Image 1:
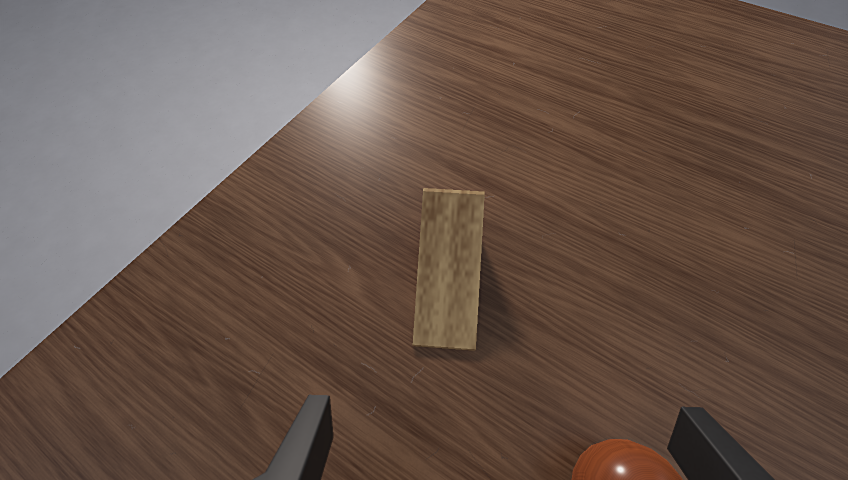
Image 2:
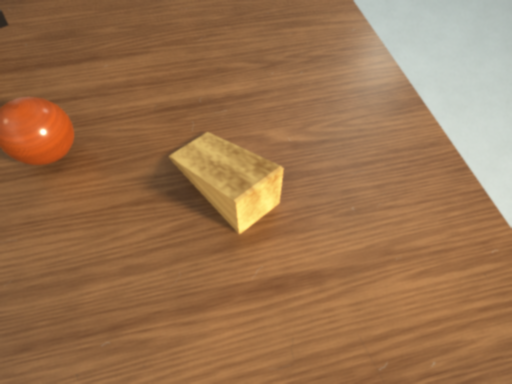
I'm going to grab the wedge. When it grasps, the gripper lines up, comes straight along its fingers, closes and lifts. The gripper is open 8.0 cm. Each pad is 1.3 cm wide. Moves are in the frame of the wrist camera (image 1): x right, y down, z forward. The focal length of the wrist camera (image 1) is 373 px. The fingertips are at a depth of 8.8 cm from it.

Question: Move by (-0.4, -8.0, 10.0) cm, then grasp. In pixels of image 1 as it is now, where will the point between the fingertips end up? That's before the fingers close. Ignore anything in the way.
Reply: (451, 165)

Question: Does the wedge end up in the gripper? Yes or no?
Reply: No
